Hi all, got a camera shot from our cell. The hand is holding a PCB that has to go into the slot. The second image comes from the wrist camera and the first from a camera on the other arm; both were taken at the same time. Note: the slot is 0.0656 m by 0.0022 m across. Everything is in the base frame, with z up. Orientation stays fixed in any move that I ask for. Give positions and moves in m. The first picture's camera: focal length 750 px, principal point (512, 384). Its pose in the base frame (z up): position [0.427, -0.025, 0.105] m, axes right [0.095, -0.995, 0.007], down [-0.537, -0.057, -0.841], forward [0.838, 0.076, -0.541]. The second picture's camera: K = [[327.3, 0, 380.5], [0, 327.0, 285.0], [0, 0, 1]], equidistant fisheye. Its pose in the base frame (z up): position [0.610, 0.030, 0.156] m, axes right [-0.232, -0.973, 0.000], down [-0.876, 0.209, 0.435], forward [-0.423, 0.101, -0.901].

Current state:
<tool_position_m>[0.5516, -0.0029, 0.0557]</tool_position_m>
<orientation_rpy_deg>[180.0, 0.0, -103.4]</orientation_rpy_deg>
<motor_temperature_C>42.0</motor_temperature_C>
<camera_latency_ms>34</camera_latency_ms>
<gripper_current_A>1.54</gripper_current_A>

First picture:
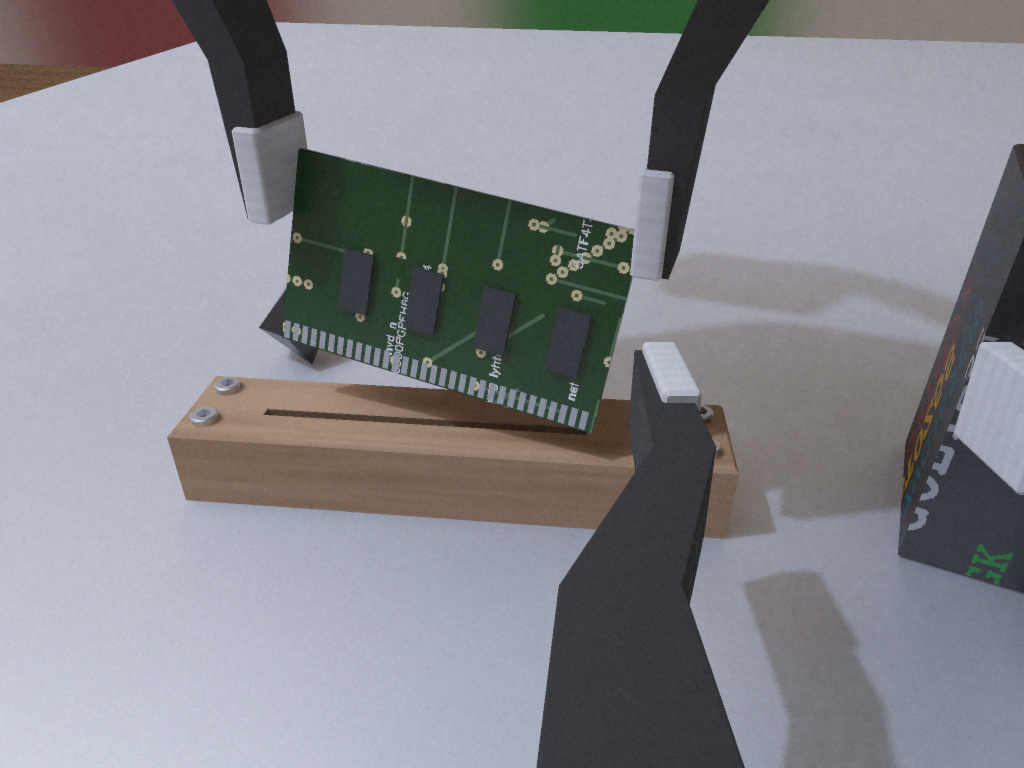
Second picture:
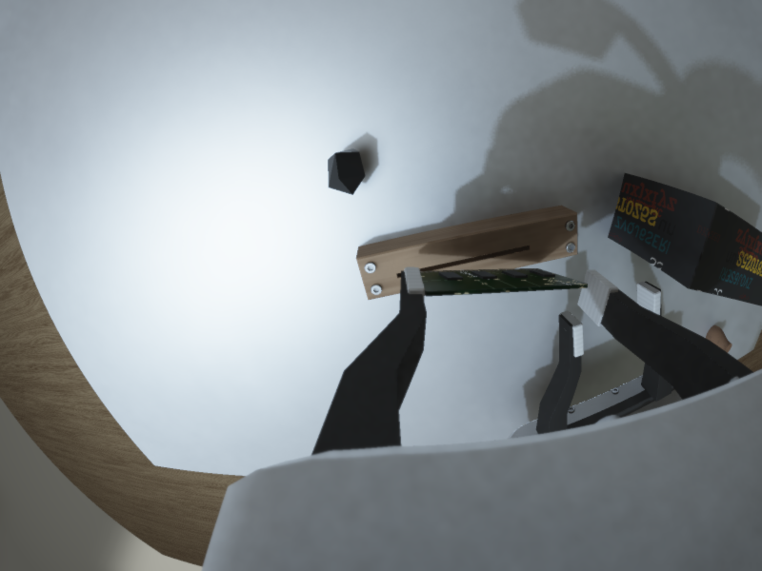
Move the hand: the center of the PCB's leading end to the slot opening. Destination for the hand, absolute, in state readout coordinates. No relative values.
[0.5529, -0.0007, 0.0455]
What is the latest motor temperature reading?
42.0 C
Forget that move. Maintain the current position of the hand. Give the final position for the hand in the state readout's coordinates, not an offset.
[0.5516, -0.0029, 0.0557]
